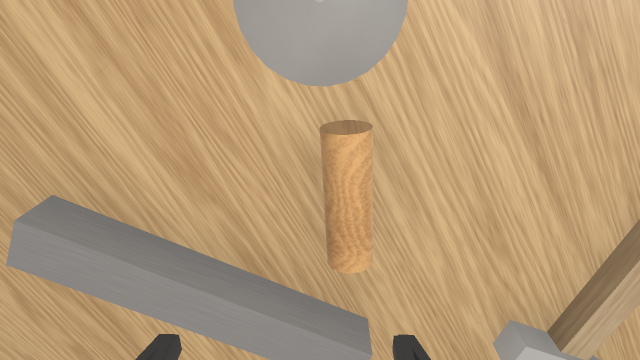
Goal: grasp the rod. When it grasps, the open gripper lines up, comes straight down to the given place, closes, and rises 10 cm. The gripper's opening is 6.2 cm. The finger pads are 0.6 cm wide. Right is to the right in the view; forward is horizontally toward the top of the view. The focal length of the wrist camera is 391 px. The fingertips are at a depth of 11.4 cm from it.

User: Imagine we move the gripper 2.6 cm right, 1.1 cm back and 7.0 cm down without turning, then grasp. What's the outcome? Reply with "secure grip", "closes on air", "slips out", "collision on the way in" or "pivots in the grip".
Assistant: closes on air
